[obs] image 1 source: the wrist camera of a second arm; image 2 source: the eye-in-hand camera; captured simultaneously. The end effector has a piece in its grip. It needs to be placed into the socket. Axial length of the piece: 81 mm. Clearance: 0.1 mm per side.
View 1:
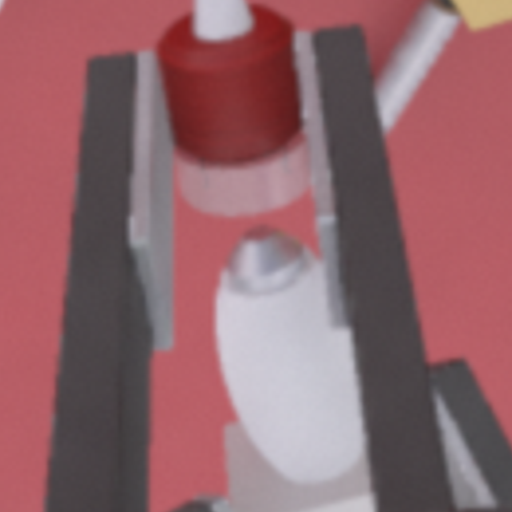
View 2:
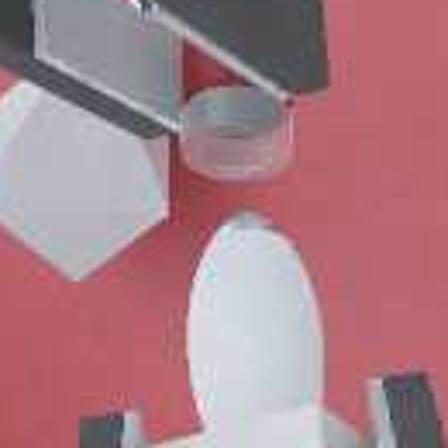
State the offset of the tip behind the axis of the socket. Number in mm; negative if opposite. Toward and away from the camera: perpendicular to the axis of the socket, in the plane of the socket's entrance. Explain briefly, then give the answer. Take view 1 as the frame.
View 1: tip at [257, 233], socket at [247, 179]
View 2: tip at [246, 219], socket at [237, 153]
Let g be the gap along the axis, d the offset away from view 1's camera, and s the offset to the right in view 1
s ≈ 0.3 mm
In view 1 it looks 8.1 mm out along the axis: 0.87 g - 0.49 d = 8.1
In view 2 it looks 10.7 mm out along the axis: 0.87 g + 0.43 d - 0.23 s = 10.7
Solving: g = 10.9 mm, d = 2.9 mm
=> 2.9

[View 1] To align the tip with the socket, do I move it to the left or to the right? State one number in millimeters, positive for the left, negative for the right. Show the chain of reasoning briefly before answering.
Tip at [257, 233], socket at [247, 179]
Gap along the axis ≈ 10.9 mm
Pushed straight in, it lands at [247, 169]
Its miss has a component of 1.8 px to the right
Scale that way ≈ 7.0 px/mm
Offset = 1.8 / 7.0 = 0.3 mm
=> 0.3
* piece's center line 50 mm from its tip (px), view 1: [331, 496]
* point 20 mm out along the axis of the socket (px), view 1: [265, 296]
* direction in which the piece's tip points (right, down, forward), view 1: [-0.23, -0.89, -0.38]
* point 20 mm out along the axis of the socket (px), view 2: [235, 263]
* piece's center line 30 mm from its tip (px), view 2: [259, 385]
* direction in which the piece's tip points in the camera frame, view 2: [-0.09, -0.90, 0.42]
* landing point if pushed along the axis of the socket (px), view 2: [246, 161]

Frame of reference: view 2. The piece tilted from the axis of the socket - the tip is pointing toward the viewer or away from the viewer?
away
